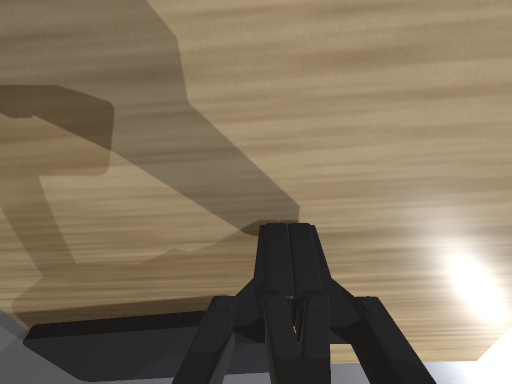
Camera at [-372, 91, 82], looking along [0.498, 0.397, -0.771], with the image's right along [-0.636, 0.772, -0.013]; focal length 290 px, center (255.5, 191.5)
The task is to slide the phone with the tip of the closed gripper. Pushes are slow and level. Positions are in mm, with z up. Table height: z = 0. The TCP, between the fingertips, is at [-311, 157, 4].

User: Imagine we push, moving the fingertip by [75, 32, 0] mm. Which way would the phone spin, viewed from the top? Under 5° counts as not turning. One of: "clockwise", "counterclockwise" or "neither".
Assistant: clockwise

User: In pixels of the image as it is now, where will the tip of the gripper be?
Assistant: [237, 329]

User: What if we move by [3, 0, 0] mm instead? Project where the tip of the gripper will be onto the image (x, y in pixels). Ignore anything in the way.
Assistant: [281, 242]
